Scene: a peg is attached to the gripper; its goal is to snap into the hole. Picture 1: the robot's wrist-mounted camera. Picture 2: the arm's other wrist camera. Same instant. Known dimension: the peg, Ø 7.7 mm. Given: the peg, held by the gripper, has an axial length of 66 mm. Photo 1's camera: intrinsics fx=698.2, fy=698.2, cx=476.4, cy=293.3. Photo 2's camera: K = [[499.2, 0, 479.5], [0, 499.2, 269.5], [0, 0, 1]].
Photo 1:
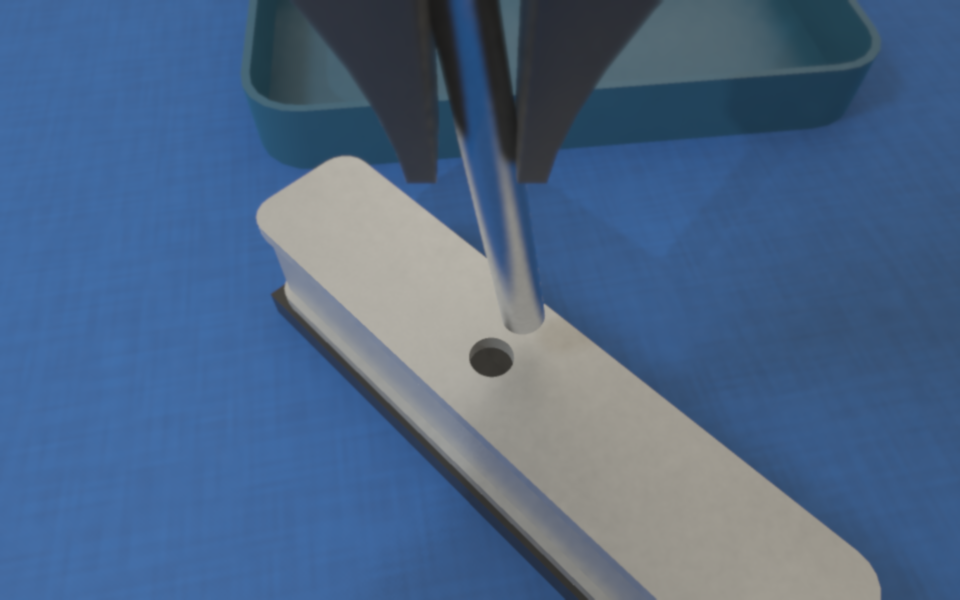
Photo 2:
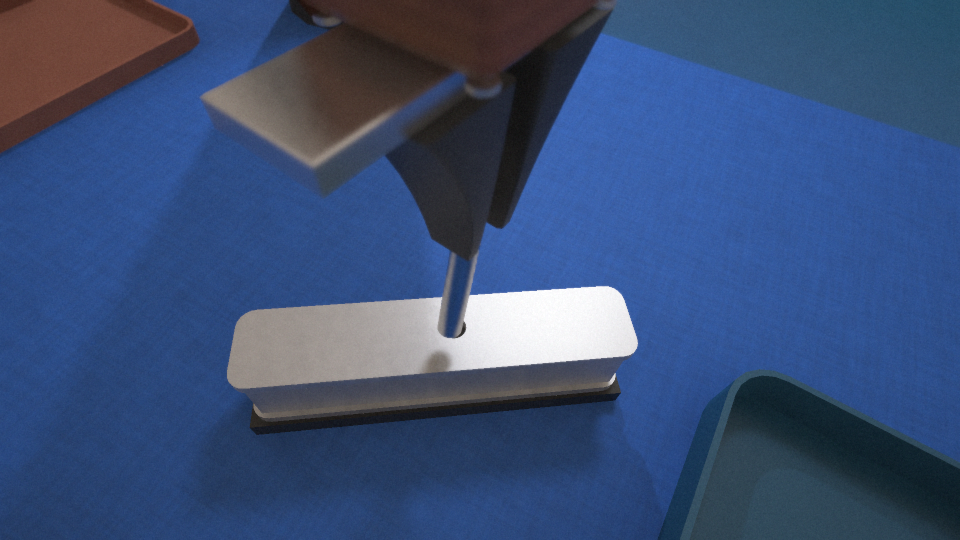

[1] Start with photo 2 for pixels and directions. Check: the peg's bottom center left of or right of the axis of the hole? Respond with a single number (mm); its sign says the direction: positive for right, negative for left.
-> -1.4

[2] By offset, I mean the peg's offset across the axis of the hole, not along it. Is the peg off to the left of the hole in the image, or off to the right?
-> It's off to the left.
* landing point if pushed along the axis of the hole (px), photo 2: [449, 343]
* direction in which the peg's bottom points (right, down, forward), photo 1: [0.16, 0.56, 0.81]
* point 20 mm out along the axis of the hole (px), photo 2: [454, 295]
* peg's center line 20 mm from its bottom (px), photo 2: [457, 289]

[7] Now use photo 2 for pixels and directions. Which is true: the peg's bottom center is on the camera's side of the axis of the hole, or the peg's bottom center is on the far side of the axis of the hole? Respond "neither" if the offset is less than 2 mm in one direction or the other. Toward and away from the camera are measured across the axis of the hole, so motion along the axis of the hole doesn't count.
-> camera's side
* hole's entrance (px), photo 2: [453, 327]
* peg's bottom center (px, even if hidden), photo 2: [449, 329]
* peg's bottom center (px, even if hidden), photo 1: [523, 318]
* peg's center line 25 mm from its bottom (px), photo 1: [506, 228]
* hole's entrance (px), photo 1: [491, 357]
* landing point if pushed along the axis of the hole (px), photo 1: [521, 344]

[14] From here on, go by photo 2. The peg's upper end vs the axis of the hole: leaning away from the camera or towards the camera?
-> away

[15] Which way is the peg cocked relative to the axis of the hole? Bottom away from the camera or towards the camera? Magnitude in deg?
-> 7.1° towards

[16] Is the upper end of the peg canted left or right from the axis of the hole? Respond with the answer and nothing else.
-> right

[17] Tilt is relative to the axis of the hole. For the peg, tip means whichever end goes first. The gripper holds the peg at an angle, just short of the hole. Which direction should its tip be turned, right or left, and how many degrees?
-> Right, 5.6 degrees

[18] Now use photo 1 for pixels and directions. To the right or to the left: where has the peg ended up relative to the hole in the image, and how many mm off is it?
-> To the right, 5.4 mm

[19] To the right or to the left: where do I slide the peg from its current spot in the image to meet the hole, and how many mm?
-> To the left, 5.4 mm
